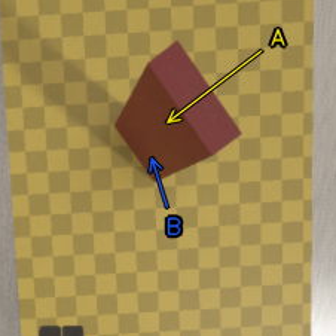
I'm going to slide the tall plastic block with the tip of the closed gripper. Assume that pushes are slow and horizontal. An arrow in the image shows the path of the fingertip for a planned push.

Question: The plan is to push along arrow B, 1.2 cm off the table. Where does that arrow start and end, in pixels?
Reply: From (167, 207) to (152, 158)

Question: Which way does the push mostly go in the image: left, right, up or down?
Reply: up

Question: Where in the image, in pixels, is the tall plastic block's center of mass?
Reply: (163, 128)

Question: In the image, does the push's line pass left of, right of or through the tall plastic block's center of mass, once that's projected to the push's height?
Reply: Through it

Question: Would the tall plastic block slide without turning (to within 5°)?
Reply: Yes
